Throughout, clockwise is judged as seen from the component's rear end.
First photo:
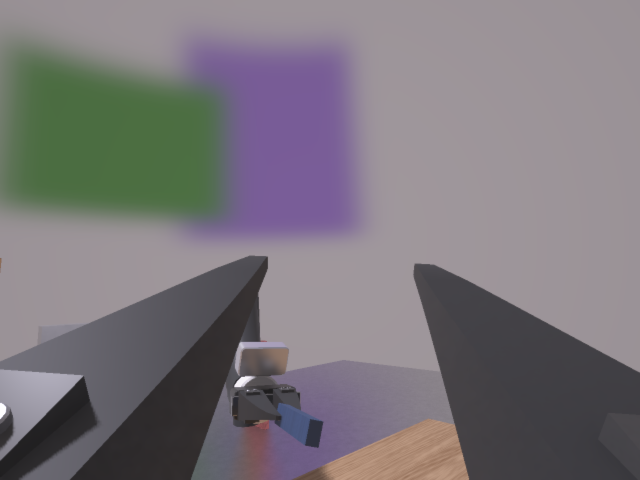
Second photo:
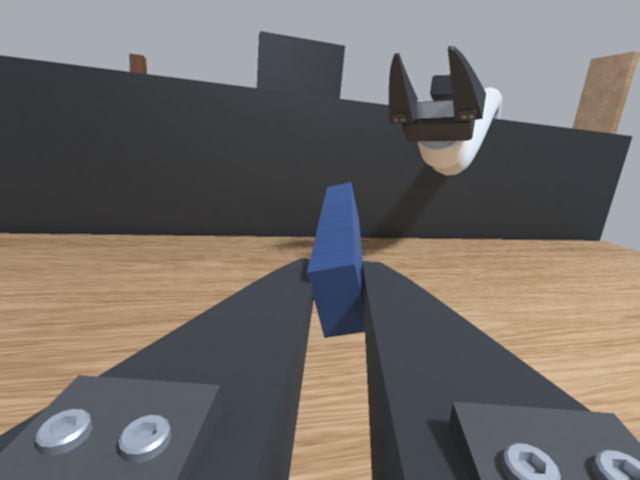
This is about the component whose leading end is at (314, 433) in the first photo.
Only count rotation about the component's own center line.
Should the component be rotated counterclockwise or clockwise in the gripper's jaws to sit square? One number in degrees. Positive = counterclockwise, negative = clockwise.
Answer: -14
